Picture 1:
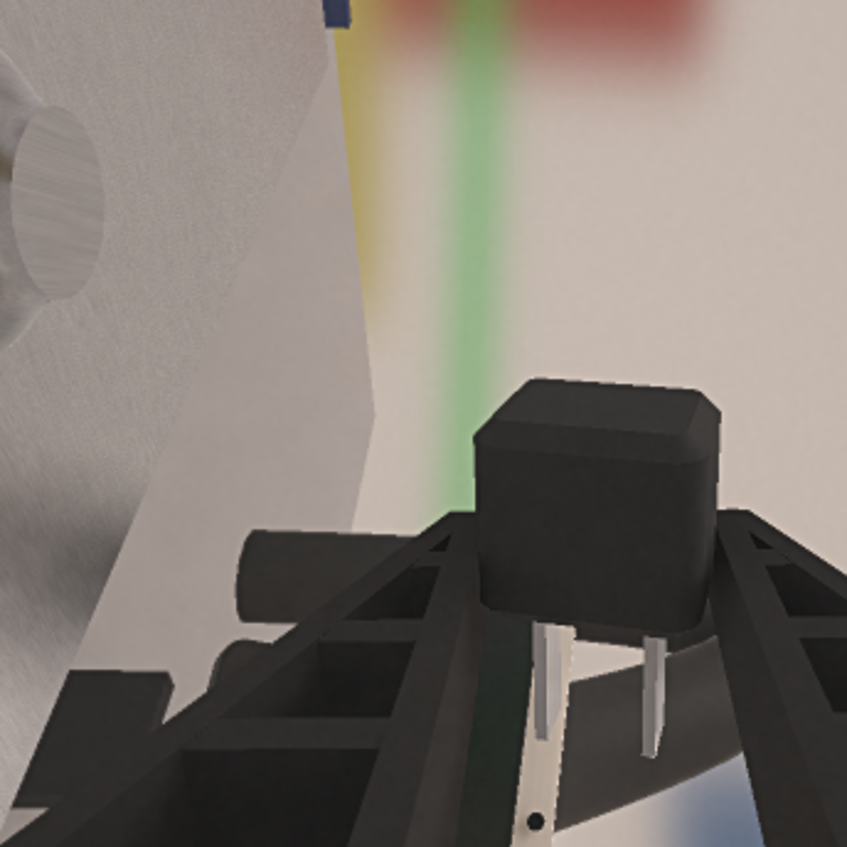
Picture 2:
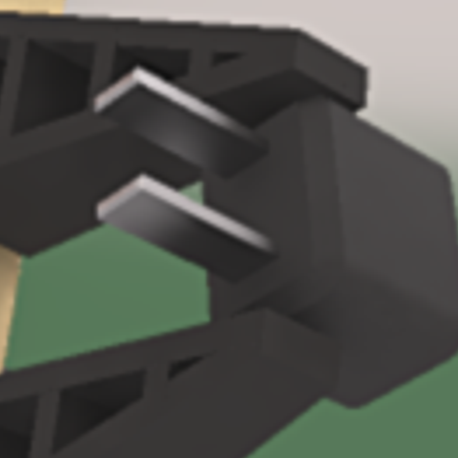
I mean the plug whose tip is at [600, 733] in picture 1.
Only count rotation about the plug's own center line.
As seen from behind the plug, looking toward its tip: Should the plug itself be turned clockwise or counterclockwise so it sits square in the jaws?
counterclockwise
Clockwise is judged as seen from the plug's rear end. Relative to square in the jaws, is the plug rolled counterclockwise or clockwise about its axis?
clockwise
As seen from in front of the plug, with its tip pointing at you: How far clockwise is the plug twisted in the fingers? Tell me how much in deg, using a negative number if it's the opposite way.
-14
